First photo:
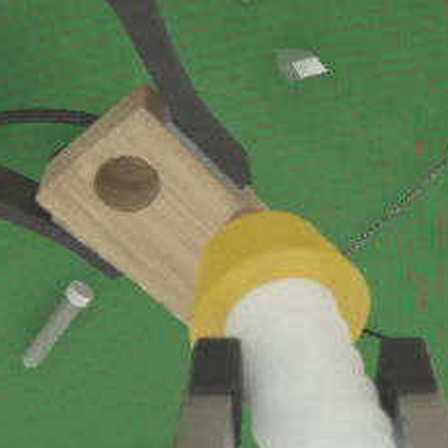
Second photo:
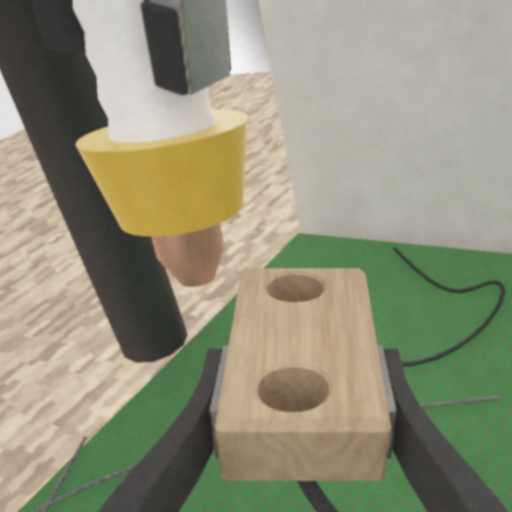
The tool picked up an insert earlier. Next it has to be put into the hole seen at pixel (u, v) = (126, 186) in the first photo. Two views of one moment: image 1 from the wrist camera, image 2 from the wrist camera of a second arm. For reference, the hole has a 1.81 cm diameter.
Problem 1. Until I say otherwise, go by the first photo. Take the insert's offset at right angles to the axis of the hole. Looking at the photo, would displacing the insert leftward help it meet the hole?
Yes
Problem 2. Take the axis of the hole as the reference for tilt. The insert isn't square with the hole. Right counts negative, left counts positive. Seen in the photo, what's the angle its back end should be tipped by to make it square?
7.8°
